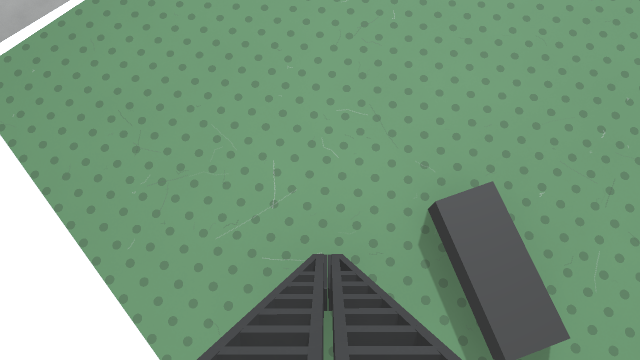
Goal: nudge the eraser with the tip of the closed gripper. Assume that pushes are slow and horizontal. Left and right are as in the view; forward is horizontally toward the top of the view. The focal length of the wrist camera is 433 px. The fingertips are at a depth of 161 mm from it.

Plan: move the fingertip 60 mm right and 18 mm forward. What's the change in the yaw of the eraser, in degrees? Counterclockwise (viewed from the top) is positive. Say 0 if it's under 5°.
-38

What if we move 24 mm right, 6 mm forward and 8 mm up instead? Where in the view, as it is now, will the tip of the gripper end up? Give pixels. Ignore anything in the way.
[394, 243]
